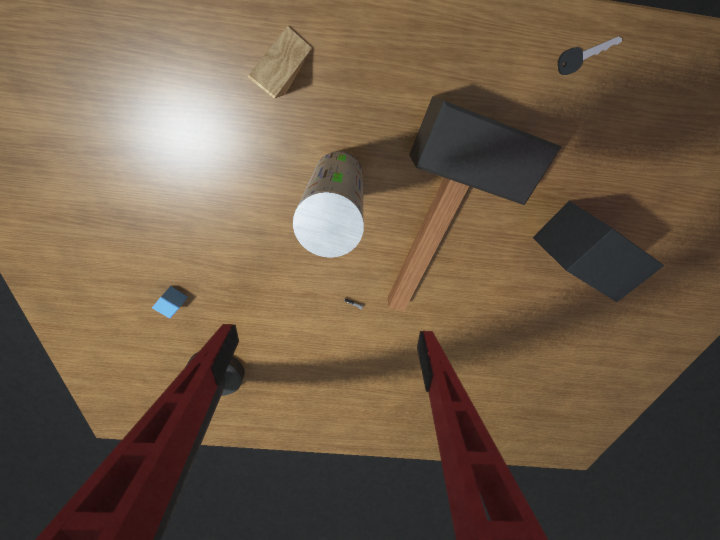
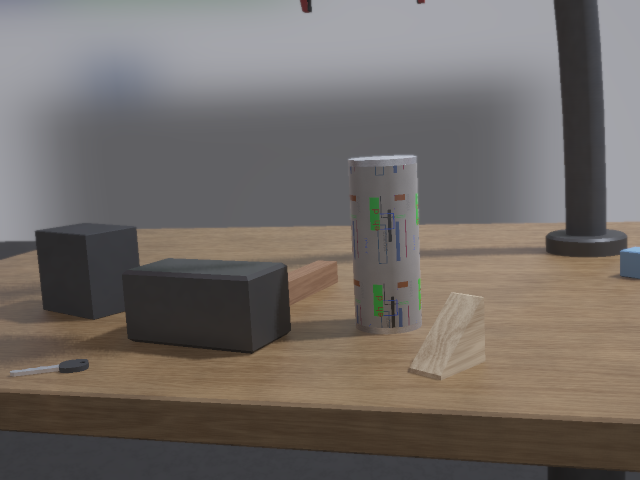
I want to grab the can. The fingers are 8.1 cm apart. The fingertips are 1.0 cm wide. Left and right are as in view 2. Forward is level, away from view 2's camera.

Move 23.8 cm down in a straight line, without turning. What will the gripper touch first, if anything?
The can
